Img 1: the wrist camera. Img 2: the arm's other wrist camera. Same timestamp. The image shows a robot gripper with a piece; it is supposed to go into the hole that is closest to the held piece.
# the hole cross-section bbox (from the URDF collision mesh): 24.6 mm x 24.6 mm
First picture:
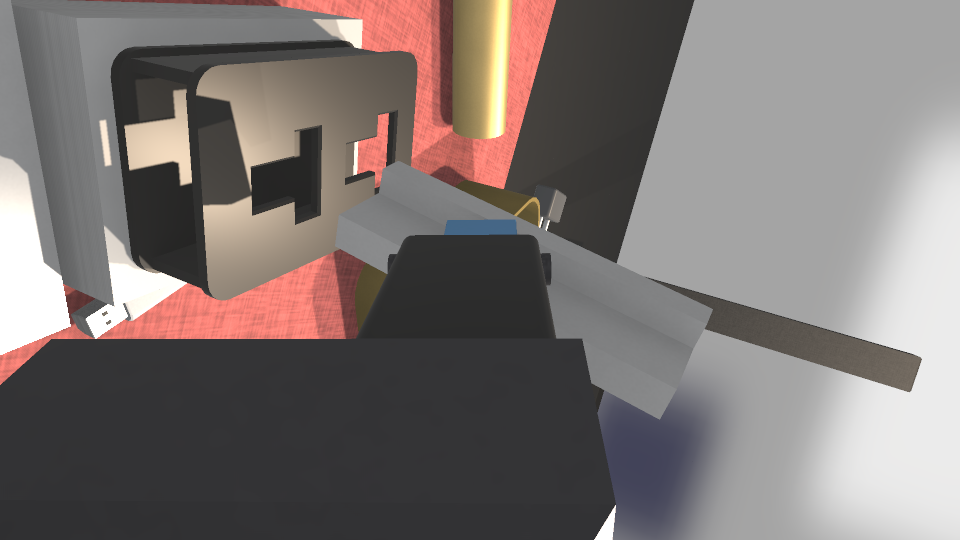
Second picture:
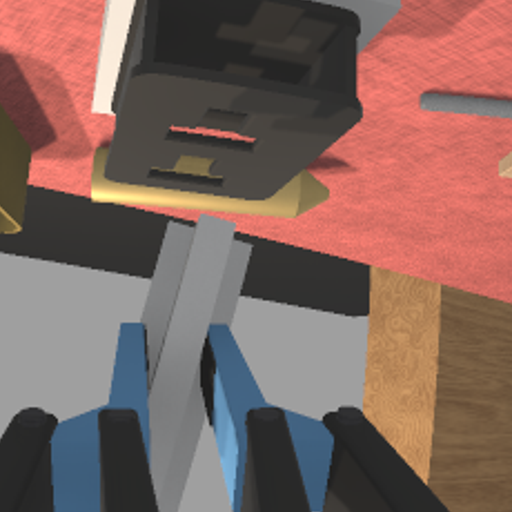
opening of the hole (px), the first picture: (288, 180)
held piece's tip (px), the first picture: (365, 214)
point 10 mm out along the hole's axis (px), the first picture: (318, 189)
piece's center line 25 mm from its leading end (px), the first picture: (453, 258)
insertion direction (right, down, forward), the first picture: [-0.88, -0.28, 0.38]
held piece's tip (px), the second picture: (213, 228)
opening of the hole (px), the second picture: (220, 129)
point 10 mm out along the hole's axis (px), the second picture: (217, 165)
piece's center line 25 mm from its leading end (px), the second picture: (186, 326)
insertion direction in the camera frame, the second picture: [0.10, -0.99, 0.11]
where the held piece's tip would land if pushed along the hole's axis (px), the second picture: (220, 123)
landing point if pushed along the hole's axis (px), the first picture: (277, 187)
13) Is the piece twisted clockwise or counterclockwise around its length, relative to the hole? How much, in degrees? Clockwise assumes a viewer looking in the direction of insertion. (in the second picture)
6° counterclockwise
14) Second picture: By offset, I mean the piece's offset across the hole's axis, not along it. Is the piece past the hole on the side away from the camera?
No
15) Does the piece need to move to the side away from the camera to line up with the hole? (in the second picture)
Yes
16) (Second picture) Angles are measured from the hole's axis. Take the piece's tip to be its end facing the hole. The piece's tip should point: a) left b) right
a
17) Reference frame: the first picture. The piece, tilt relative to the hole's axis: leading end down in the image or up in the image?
up
